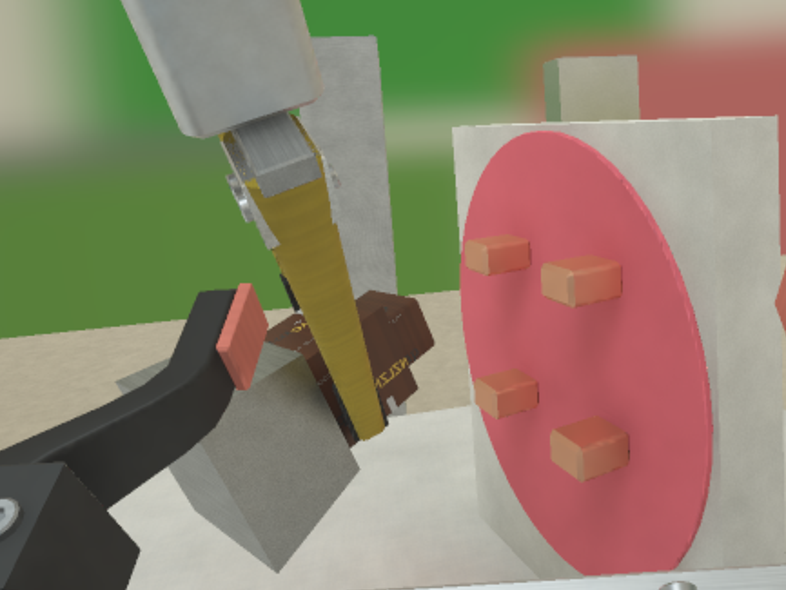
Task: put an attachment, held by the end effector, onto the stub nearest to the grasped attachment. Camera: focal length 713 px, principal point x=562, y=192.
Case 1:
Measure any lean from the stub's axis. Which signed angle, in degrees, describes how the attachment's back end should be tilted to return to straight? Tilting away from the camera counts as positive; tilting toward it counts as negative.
+11°
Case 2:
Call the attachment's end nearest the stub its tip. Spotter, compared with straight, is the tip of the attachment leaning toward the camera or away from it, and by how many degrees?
Away from the camera, 11°
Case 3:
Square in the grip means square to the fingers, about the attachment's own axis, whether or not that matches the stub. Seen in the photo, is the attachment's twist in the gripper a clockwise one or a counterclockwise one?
It's a counterclockwise twist.
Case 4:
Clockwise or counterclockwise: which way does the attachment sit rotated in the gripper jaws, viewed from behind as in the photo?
Counterclockwise
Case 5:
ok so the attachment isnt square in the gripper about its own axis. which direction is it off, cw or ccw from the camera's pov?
ccw
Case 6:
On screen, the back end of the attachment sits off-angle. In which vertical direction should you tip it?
Up
